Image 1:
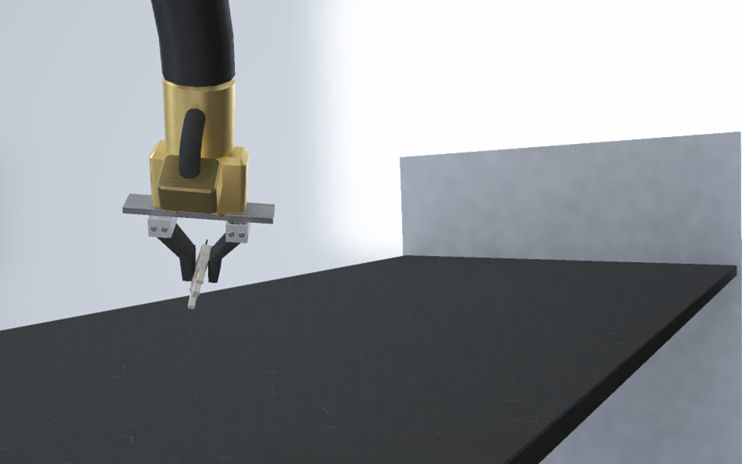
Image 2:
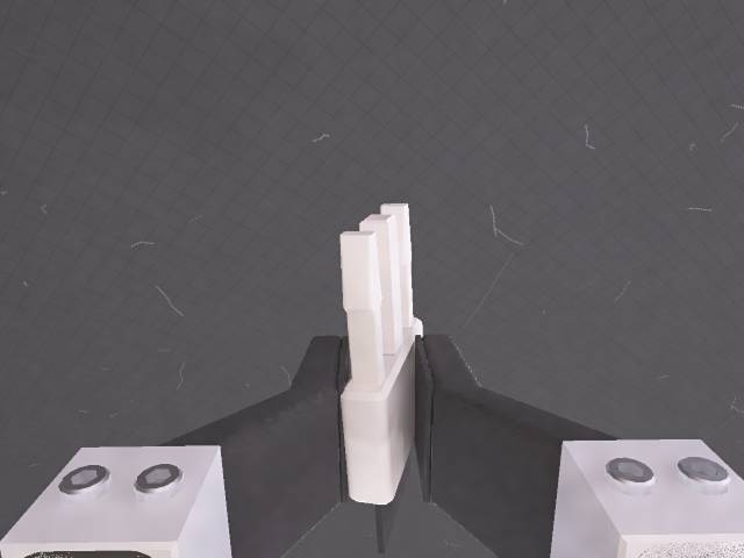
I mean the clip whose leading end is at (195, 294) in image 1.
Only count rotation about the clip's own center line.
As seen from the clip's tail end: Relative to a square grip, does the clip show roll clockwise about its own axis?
No

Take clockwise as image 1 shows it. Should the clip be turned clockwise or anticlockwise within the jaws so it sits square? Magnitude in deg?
Anticlockwise, 16°

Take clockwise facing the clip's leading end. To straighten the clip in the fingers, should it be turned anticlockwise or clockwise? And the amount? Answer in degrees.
Anticlockwise, 16°

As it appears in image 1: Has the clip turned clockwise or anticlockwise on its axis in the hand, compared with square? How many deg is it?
Clockwise, 16°
